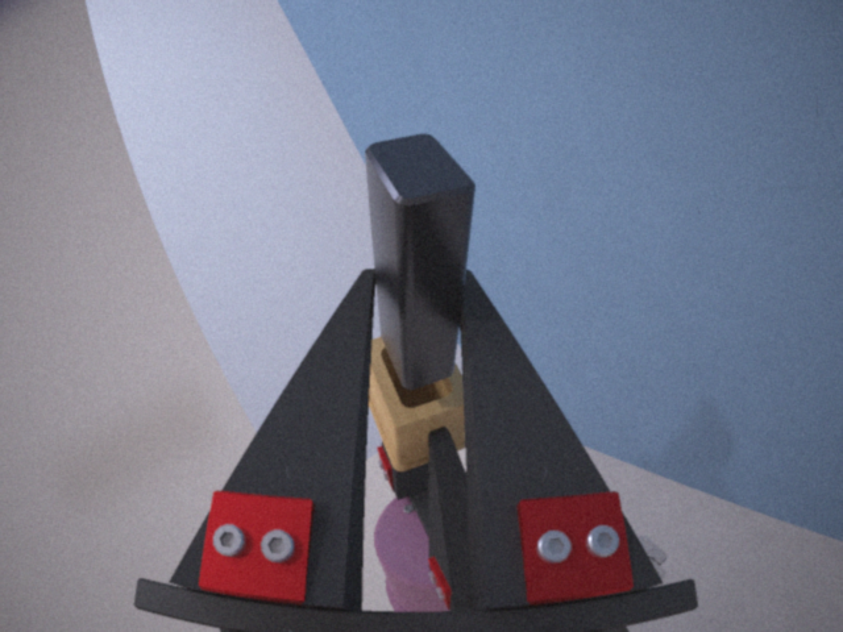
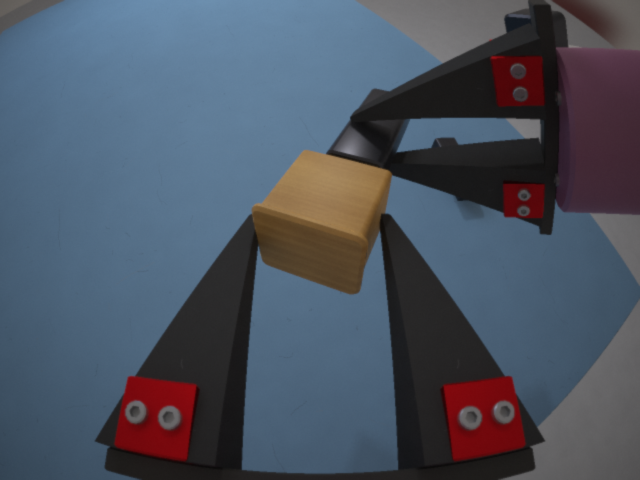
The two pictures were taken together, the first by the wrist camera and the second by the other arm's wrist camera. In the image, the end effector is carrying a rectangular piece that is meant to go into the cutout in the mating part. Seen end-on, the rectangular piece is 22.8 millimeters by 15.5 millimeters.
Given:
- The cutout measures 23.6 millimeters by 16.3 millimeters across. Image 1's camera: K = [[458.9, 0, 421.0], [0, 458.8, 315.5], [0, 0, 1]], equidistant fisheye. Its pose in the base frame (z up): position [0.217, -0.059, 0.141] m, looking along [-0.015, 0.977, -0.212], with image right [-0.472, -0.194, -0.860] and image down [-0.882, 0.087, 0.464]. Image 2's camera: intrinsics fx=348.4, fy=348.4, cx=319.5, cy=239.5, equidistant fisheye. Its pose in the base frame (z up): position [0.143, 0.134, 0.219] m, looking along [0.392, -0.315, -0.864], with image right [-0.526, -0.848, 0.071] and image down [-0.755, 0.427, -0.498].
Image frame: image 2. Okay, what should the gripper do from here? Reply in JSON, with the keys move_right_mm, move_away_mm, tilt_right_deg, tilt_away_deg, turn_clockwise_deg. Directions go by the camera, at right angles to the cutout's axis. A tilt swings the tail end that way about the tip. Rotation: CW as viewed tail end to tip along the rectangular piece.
{"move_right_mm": 0.0, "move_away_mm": -0.1, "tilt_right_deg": 0, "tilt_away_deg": 0, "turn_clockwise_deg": 0}
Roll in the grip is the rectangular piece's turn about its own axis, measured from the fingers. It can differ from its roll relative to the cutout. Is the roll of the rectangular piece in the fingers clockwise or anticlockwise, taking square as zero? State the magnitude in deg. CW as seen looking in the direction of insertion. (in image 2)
anticlockwise, 22°
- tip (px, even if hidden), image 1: (416, 353)
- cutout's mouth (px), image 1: (415, 370)
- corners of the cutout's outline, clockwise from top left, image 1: (377, 348), (425, 333), (456, 393), (404, 411)
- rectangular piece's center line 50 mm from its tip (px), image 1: (417, 215)
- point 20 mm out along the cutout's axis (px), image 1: (416, 330)
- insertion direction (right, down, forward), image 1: [-0.02, 0.63, 0.78]
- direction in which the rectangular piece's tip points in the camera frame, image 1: [-0.01, 0.63, 0.78]
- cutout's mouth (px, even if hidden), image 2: (344, 187)
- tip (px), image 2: (352, 172)
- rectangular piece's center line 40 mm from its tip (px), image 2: (379, 124)
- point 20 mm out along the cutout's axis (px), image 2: (361, 157)
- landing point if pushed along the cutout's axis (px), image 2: (344, 187)
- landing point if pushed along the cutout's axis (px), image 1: (416, 370)
